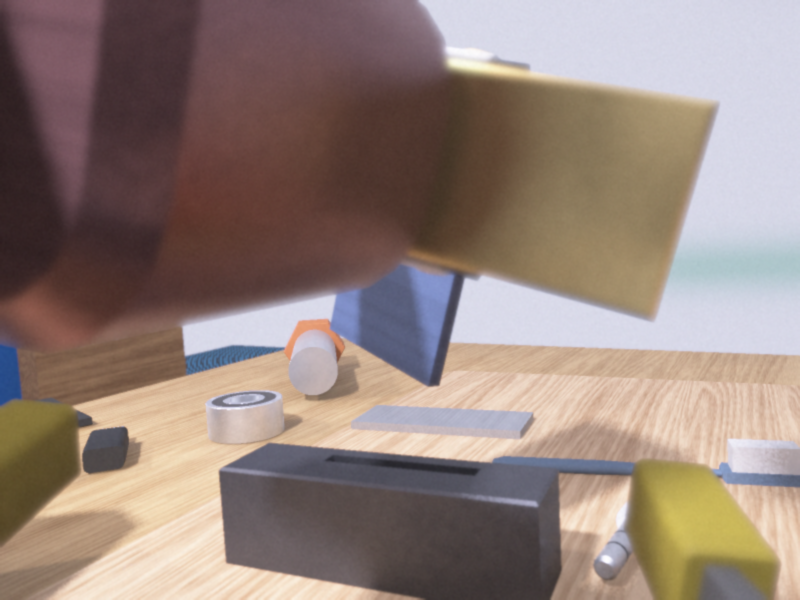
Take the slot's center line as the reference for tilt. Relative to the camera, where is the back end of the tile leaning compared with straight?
Toward the camera
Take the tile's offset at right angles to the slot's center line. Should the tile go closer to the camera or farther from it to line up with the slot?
Farther
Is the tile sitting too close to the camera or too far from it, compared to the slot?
Too close
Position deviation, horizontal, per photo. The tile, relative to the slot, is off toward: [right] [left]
Left
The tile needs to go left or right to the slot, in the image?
Right
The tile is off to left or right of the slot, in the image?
Left
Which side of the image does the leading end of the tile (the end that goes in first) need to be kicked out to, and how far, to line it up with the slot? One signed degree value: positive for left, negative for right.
-15°
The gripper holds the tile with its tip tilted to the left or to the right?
The tip is tilted to the left.
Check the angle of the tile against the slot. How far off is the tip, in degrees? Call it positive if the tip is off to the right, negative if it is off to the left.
-15°
